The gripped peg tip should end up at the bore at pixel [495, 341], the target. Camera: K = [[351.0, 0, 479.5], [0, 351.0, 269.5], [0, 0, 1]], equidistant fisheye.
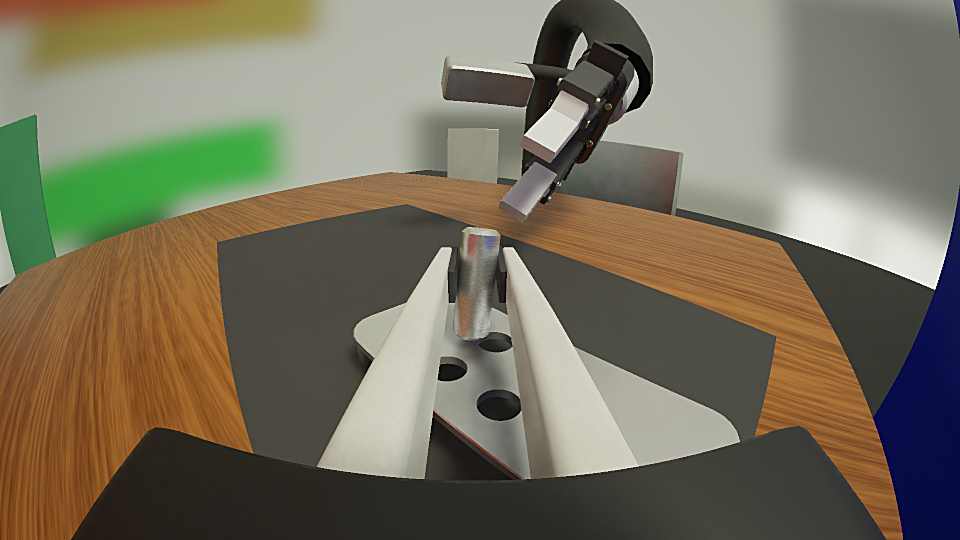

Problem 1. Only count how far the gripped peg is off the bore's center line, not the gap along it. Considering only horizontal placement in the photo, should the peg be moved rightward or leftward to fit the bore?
It should be moved rightward.

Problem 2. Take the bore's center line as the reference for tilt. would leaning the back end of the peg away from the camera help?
no

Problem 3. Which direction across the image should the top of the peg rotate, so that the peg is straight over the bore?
Left

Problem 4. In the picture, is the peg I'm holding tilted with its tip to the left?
Yes
